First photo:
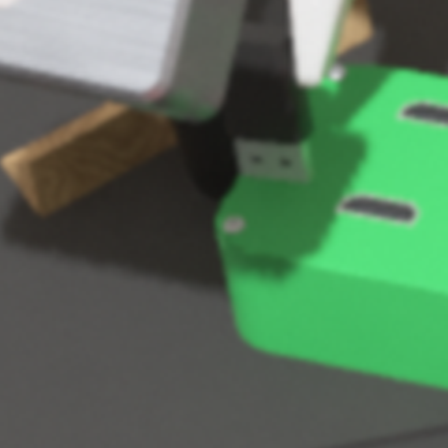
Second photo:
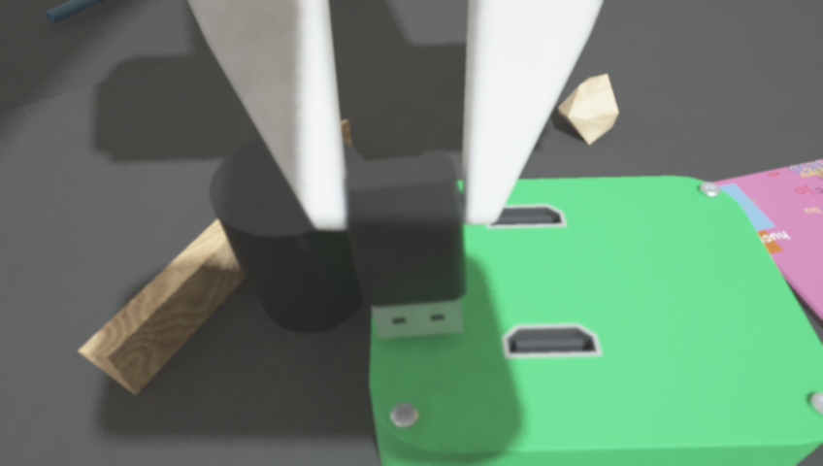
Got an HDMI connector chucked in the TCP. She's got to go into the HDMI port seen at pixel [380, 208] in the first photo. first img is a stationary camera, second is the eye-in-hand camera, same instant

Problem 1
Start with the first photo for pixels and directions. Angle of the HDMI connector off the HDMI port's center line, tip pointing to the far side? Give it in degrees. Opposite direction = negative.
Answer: -8
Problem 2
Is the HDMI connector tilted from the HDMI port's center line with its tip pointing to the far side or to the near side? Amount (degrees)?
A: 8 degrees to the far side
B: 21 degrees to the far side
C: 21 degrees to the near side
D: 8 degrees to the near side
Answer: D
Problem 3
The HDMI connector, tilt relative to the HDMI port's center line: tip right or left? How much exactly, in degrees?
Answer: right, 1 degree
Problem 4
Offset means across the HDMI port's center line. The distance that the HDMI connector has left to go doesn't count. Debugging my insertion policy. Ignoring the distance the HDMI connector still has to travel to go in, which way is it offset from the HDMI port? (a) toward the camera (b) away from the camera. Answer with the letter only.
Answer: b
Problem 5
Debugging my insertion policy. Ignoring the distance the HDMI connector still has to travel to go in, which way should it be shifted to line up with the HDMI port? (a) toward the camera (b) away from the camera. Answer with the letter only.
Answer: a
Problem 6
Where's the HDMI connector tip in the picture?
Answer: (280, 173)
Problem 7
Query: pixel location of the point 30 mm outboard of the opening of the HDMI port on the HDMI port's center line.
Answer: (361, 85)
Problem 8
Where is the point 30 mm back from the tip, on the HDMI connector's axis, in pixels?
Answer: (253, 39)
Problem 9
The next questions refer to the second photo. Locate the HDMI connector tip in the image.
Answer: (420, 325)
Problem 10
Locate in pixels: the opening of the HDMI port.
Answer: (550, 340)
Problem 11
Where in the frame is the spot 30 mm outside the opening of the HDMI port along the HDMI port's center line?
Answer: (587, 213)
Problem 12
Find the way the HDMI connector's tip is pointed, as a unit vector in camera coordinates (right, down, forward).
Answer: [0.10, 0.76, 0.65]
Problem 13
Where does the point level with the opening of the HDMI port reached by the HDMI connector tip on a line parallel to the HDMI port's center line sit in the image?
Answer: (420, 332)
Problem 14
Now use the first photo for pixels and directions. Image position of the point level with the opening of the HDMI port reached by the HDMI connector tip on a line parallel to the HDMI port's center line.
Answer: (281, 181)
